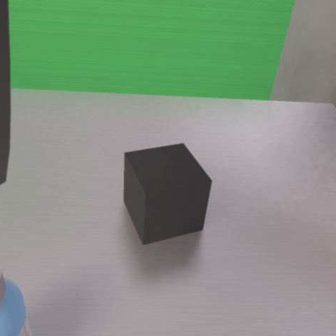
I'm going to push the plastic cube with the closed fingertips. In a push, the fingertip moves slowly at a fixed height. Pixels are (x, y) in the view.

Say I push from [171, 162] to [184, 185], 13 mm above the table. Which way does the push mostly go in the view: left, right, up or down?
down

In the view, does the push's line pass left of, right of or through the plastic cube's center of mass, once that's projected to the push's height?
Right of it

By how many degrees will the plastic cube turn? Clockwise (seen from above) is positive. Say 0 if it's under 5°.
31
